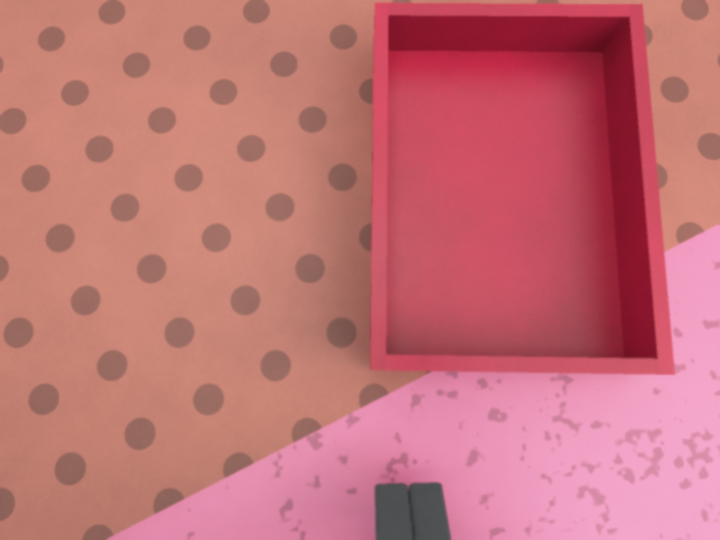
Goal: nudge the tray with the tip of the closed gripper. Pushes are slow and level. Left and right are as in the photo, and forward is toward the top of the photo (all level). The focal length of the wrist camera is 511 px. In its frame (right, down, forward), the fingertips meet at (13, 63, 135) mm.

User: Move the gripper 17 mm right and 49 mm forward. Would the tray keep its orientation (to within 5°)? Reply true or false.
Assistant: true

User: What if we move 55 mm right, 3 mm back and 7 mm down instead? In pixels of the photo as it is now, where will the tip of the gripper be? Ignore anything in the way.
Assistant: (604, 513)

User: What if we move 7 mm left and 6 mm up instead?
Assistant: (381, 514)
